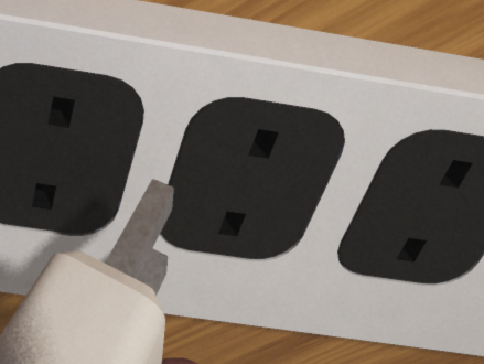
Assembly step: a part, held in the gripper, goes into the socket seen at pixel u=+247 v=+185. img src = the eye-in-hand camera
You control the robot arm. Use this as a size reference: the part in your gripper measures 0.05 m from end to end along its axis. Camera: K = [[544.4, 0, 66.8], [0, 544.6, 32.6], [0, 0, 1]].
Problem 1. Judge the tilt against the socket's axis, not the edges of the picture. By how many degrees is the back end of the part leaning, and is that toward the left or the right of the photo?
34°, toward the left.
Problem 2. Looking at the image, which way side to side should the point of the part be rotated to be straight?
Left
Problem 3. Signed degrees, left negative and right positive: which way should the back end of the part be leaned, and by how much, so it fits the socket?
+34°
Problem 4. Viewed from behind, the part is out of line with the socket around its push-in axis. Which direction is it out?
Counterclockwise
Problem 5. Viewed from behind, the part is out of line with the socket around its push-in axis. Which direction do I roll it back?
Clockwise
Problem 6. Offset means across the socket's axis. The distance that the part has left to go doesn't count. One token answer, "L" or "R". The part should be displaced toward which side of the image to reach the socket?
R
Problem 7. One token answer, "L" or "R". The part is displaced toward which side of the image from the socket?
L
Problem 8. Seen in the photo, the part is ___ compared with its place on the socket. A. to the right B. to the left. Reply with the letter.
B
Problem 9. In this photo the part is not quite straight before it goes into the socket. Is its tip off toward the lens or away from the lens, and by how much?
Toward the lens, 4°
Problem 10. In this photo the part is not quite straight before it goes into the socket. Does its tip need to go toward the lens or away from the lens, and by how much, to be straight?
Away from the lens, 4°
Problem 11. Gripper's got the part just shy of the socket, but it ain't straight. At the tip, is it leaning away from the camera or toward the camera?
Toward
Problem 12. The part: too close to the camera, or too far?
Too close
